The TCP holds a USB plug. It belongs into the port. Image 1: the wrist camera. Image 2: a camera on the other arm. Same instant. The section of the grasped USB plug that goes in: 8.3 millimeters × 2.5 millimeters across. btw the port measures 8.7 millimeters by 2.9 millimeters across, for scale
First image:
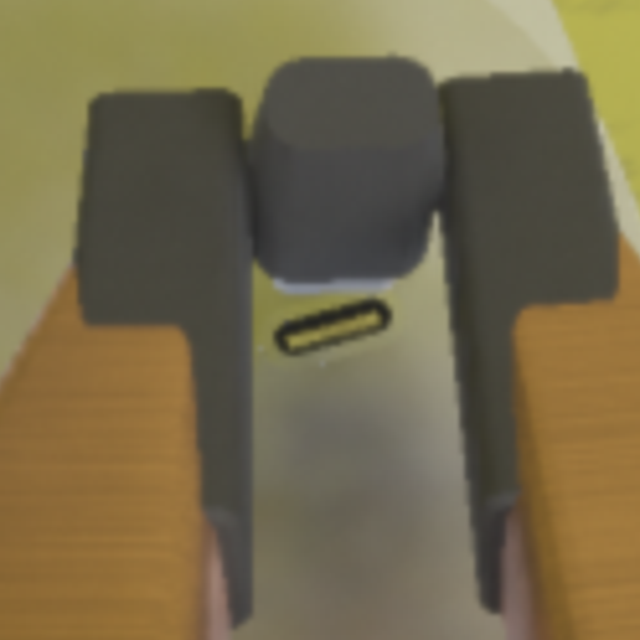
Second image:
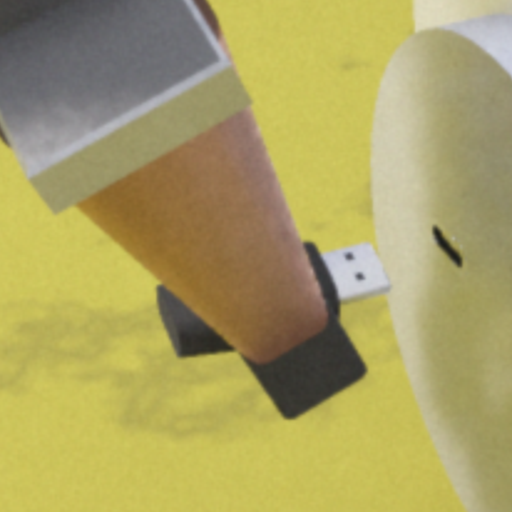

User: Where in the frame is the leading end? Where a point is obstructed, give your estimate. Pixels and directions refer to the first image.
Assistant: (334, 276)
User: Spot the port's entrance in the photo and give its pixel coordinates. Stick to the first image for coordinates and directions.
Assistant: (333, 327)
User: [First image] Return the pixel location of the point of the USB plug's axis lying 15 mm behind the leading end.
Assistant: (343, 186)
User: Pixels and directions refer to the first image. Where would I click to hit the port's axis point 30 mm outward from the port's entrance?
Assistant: (320, 166)
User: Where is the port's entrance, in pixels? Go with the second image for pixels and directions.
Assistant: (447, 246)
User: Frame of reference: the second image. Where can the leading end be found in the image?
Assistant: (379, 267)
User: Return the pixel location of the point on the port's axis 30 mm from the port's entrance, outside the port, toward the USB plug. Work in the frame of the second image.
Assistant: (218, 311)
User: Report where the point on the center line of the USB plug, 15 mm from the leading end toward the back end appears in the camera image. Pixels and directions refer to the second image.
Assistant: (262, 297)
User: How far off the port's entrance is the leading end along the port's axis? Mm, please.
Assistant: 9 mm
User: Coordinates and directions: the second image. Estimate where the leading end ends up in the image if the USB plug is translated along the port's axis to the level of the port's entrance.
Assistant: (446, 248)
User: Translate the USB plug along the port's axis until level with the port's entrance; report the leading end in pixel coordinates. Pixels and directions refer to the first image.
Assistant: (337, 318)
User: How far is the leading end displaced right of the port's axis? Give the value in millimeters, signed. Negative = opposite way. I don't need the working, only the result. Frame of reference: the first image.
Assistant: 0
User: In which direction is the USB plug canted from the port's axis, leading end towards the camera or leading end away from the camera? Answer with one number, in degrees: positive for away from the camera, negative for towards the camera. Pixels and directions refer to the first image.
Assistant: -2
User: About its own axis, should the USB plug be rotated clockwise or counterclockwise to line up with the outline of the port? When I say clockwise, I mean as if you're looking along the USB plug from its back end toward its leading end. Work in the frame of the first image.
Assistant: Counterclockwise
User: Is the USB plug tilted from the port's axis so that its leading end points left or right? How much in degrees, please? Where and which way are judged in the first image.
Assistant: 4° left
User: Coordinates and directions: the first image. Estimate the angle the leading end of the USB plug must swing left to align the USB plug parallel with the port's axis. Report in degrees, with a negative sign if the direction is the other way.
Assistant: -4
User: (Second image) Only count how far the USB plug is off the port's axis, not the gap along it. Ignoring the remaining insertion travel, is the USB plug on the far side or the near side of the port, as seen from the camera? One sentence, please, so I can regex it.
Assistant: It is on the far side.
